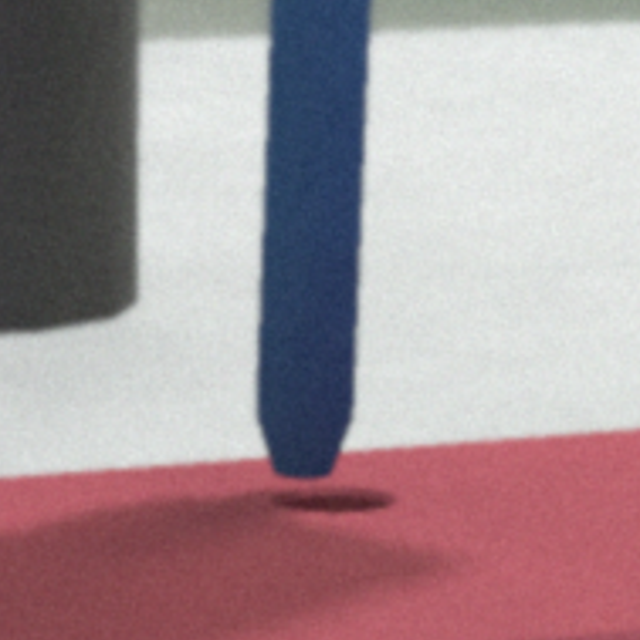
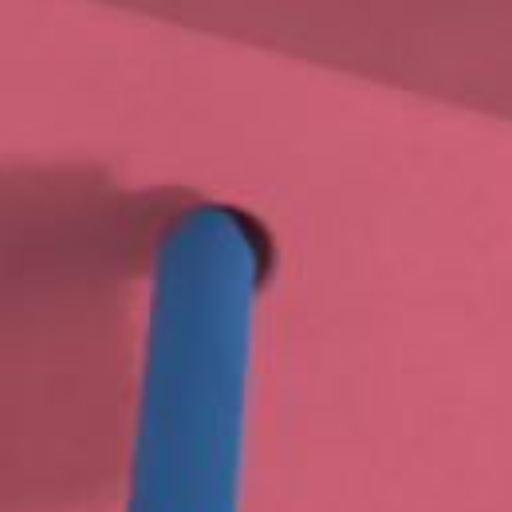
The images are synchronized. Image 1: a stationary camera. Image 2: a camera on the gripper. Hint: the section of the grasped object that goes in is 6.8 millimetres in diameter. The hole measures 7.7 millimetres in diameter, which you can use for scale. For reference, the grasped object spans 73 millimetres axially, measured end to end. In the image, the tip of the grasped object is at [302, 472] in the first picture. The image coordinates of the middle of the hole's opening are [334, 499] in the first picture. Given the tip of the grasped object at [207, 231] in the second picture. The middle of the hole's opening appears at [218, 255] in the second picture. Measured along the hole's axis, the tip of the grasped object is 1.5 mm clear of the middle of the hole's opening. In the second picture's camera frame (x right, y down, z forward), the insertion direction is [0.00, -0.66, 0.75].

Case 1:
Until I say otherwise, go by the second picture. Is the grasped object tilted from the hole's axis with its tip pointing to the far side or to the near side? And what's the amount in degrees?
3° to the near side
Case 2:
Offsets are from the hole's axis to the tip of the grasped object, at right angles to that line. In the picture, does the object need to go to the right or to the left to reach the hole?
It needs to go to the right.
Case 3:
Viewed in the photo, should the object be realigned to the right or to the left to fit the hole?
Right
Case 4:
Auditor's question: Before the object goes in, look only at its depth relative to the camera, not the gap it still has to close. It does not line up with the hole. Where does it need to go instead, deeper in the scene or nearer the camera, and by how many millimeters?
Deeper in the scene, 2.7 mm
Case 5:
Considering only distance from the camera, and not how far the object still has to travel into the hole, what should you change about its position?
Move it farther from the camera
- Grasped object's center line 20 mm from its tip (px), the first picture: [313, 189]
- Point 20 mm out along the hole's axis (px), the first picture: [337, 213]
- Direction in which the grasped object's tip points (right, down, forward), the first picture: [-0.06, 0.98, 0.20]
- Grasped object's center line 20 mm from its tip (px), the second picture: [191, 402]
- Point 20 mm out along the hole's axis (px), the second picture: [201, 414]
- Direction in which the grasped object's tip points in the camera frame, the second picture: [0.00, -0.70, 0.72]
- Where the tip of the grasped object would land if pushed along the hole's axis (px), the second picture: [208, 220]
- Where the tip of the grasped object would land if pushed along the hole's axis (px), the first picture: [302, 493]
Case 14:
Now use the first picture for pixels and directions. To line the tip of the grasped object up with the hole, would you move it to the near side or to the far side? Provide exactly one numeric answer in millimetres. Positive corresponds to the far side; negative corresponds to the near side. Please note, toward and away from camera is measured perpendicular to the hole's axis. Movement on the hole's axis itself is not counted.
-1.8
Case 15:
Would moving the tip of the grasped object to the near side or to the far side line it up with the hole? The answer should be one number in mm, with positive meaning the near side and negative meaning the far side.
1.8
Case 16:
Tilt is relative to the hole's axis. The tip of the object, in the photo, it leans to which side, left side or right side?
left
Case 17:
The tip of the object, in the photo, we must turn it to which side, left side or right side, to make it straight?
right
